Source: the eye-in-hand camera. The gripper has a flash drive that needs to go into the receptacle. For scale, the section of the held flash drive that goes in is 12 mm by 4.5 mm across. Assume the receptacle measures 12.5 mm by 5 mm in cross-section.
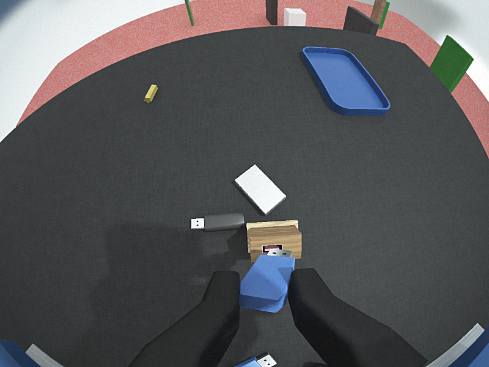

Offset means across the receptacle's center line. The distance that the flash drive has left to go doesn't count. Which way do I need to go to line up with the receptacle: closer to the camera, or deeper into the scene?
Deeper into the scene.
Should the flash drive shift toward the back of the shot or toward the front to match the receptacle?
Toward the back
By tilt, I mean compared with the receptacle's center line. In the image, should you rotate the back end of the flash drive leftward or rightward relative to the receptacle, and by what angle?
Rightward, 15°
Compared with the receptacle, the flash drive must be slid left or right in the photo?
Left
